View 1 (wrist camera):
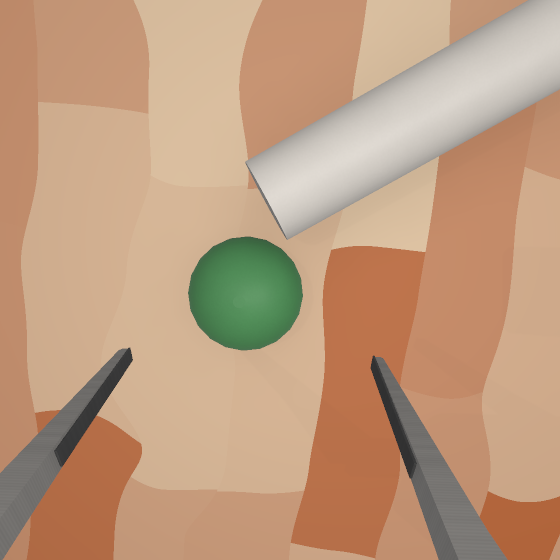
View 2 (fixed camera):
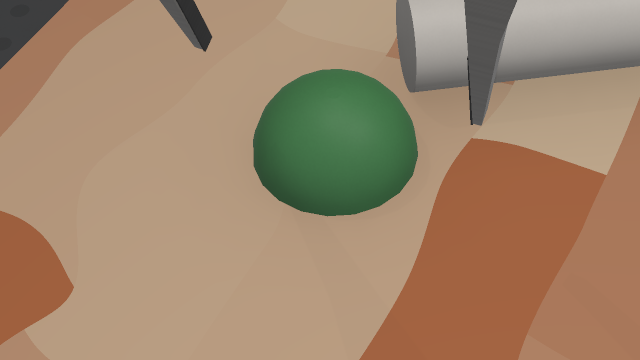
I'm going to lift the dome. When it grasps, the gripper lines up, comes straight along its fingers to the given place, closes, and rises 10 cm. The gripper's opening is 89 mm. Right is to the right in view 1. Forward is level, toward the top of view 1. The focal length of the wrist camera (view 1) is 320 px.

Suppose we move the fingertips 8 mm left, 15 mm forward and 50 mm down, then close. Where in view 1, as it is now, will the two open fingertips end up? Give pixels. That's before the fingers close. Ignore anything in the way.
(160, 295) and (330, 300)

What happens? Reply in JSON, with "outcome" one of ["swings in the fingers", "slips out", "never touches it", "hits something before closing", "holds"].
{"outcome": "holds"}

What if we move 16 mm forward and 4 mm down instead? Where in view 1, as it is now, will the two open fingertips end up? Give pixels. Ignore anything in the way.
(134, 310) and (369, 317)

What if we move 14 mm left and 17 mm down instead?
(118, 340) and (327, 347)

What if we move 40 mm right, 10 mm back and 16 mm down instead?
(244, 364) and (455, 371)
